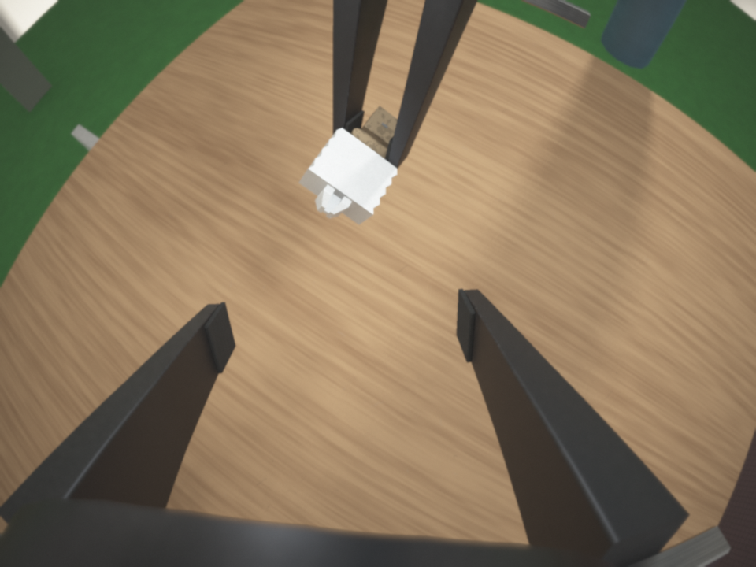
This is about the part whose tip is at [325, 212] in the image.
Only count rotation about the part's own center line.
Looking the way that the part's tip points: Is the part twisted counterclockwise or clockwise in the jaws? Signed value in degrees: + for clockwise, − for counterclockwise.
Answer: -25

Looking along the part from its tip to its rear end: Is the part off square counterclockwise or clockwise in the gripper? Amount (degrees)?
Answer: 25° clockwise
